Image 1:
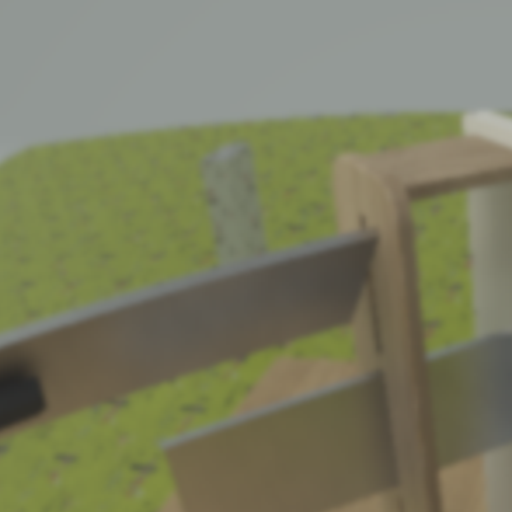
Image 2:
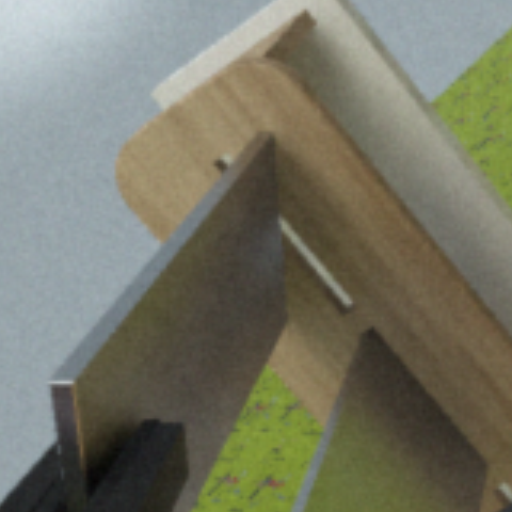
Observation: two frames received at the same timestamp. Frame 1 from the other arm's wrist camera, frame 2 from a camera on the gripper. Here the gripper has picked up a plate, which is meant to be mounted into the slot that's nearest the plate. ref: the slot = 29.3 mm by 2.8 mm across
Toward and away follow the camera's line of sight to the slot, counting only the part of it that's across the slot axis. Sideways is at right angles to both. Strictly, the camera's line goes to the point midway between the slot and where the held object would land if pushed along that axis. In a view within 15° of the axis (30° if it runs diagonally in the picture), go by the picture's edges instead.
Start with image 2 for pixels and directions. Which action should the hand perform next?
Tilt the plate's back end 5° farther from the camera, pivoting on its tip. Roll it 35° counterclockwise, as seen from its back end. Shift the plate 2.1 mm right and 0.8 mm farther from the camera. Then slide it straight in.
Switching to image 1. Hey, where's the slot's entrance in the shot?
(370, 287)
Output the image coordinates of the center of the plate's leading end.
(363, 277)
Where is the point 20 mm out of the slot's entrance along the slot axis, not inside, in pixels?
(271, 316)
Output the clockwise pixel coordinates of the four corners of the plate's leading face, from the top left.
(376, 225), (381, 235), (352, 323), (348, 314)
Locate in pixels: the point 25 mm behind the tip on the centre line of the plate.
(238, 313)
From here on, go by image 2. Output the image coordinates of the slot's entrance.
(286, 236)
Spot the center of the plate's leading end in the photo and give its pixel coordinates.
(273, 228)
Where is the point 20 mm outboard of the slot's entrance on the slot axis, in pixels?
(248, 300)
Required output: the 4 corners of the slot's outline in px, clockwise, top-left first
(212, 163), (227, 152), (357, 307), (342, 316)
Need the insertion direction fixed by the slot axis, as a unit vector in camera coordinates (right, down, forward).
[0.04, -0.38, 0.92]
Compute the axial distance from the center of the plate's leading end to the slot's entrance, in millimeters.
1.2
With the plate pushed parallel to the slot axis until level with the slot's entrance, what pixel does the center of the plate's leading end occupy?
(275, 225)
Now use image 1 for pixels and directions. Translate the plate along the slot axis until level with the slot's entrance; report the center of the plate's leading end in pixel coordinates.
(369, 276)
